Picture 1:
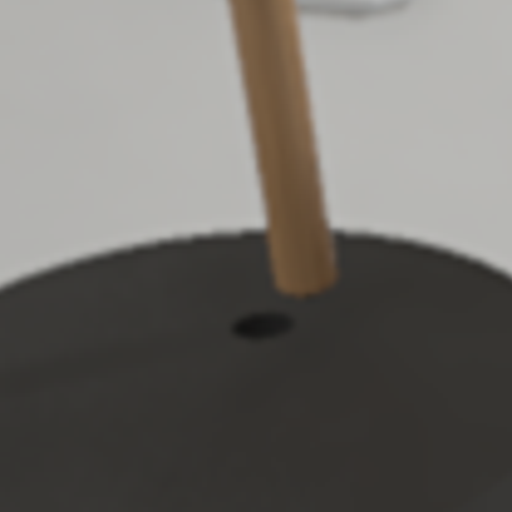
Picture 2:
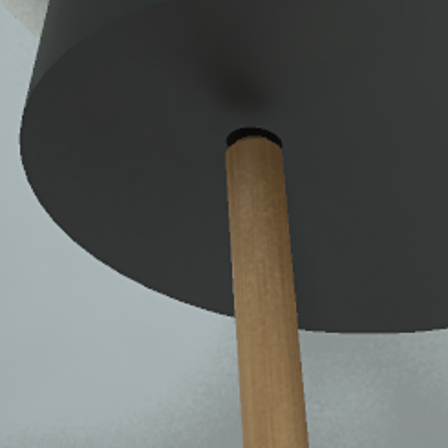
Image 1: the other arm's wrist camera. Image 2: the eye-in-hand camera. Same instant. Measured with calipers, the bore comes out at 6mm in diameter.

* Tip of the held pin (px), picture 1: (307, 286)
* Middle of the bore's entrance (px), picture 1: (262, 325)
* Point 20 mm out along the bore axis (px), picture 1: (237, 122)
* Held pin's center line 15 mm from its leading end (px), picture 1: (284, 142)
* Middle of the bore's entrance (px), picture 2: (254, 143)
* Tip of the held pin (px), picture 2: (253, 146)
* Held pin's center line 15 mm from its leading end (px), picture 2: (263, 288)
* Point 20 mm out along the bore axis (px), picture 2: (239, 323)
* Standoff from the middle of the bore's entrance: 3.3 mm
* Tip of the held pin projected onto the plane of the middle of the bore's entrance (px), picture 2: (255, 118)
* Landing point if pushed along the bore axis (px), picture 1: (311, 318)
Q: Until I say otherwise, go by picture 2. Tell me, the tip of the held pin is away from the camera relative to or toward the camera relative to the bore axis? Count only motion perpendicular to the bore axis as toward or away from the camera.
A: Toward
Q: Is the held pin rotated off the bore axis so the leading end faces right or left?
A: Left
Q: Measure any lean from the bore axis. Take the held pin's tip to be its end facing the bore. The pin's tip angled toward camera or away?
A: toward
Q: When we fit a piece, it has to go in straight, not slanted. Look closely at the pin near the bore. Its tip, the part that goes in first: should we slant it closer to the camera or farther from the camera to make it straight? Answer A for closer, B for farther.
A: B
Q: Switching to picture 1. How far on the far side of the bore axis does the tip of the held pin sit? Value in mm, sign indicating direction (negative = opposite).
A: 0.3
